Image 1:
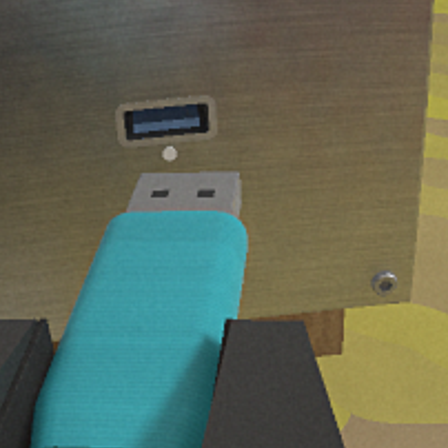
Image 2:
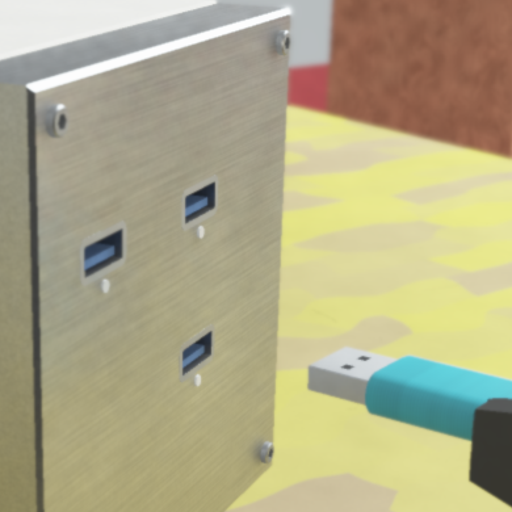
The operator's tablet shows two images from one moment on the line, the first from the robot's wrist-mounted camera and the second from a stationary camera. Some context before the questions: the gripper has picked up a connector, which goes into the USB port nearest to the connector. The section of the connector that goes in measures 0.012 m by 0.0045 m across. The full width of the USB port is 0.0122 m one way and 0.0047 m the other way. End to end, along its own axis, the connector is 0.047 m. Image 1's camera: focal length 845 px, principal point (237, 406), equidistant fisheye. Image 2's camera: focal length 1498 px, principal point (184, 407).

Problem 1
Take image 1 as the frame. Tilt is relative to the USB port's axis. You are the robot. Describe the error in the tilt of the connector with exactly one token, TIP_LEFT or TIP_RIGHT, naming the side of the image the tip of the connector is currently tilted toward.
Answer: TIP_RIGHT
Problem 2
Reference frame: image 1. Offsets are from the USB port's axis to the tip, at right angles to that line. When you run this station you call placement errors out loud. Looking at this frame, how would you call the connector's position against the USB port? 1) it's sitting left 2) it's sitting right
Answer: 2
